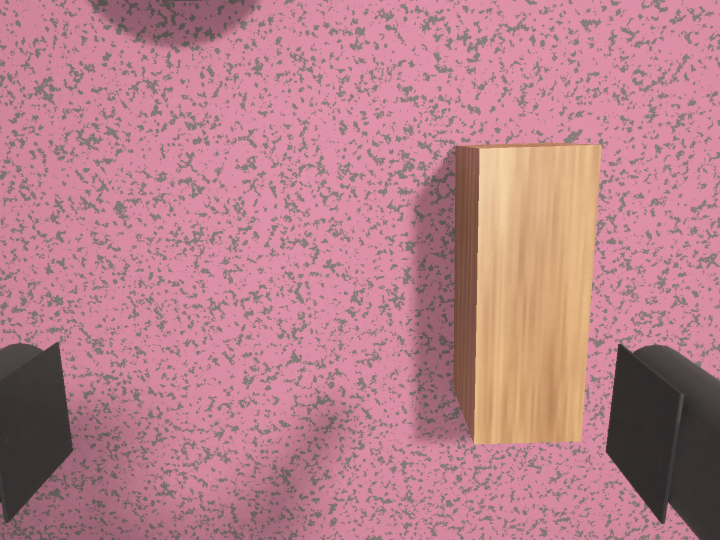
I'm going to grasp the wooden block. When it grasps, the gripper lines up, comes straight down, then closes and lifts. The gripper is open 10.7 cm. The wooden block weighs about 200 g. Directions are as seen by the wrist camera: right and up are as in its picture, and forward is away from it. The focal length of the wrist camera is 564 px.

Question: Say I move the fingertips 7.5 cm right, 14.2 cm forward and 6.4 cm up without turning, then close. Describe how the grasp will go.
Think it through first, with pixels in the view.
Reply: Open fingertips: (399, 183) and (638, 184)
Their height above the table: 2.5 cm
Way in: clear.
The fingers overlap it by 3.1 cm from their tips.
Width at the pads: 4.7 cm
Once gripped, the pads press on it head-on.
Weight: about 200 g
Center of mass: (515, 286), 4.7 cm horizontally from the middle of where it's gripped
The pads can hold that.
Answer: It's held firmly, and lifts cleanly.

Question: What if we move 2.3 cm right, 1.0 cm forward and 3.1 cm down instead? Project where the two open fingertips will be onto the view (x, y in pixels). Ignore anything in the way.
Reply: (200, 533) and (700, 534)

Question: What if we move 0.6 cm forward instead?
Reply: (81, 391) and (598, 392)

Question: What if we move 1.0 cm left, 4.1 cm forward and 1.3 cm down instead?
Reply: (108, 411) and (504, 412)

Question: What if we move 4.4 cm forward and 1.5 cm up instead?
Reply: (150, 307) and (539, 307)

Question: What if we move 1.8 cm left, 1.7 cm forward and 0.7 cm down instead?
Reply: (25, 412) and (498, 413)
